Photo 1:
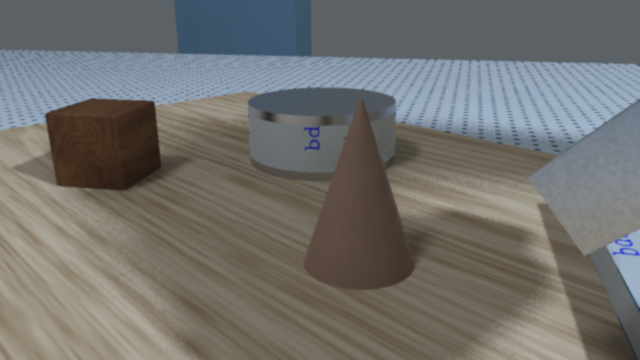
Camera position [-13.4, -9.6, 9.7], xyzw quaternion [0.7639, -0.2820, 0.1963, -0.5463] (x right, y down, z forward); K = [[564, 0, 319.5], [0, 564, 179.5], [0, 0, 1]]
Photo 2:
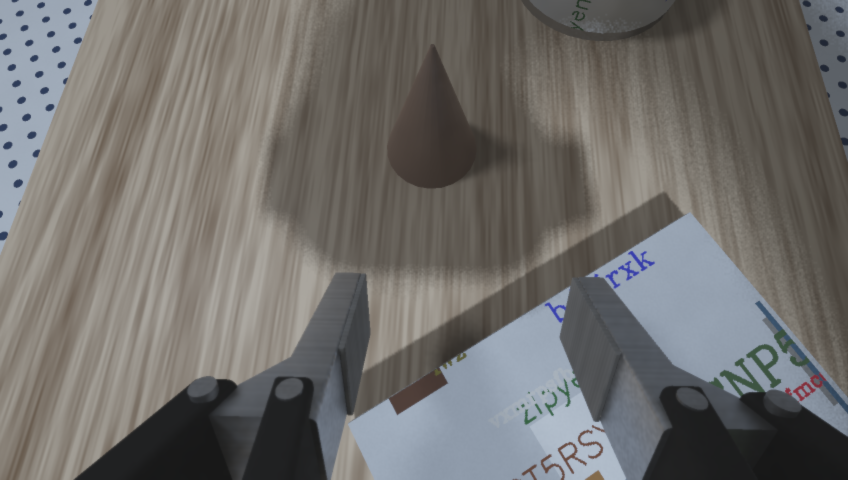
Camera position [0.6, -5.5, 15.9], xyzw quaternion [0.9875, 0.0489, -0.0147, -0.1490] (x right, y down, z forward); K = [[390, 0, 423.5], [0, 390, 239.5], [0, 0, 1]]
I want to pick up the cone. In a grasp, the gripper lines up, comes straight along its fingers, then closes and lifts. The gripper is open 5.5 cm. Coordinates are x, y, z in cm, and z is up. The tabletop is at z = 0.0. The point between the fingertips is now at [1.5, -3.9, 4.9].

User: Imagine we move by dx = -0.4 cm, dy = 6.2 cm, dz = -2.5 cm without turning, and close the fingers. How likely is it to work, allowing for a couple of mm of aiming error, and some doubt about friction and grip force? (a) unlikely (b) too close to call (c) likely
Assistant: a

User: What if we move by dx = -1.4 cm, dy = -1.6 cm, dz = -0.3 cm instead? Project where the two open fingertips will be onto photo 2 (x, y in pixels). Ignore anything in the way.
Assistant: [311, 359] and [510, 364]

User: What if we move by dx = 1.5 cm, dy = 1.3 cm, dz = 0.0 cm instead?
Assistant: [425, 263] and [616, 267]

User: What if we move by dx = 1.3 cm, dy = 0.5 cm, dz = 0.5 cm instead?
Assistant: [415, 288] and [619, 292]

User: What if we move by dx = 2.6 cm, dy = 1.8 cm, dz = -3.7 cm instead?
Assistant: [455, 278] and [600, 280]
